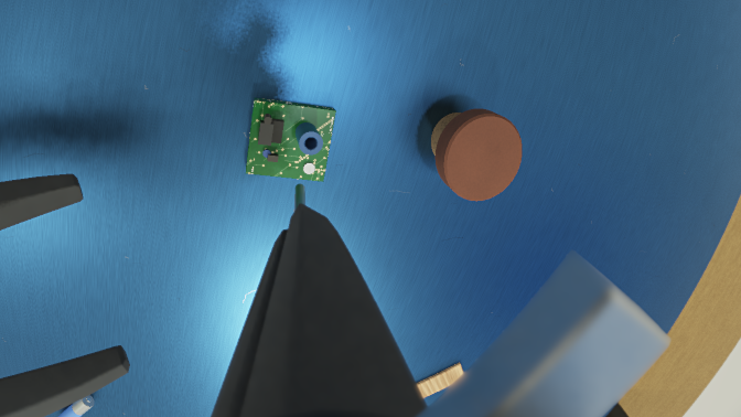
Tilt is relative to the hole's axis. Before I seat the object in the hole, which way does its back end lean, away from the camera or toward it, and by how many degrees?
Toward the camera, by 4 degrees.
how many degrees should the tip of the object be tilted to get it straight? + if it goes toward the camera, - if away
+4°
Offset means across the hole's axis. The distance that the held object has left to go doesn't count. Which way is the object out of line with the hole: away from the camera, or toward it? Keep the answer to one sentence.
It is out of line away from the camera.
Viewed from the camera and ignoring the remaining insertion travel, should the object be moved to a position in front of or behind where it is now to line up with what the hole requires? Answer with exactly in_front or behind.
in_front
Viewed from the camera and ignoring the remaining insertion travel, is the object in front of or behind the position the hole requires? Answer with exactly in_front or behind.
behind
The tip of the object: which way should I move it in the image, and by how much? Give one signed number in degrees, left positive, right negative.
5°
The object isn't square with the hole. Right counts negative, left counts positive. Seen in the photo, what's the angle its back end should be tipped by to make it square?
-5°
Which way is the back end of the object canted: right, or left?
It's canted left.
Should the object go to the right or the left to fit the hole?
It should go to the right.
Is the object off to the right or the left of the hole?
It's off to the left.
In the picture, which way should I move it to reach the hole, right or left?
right
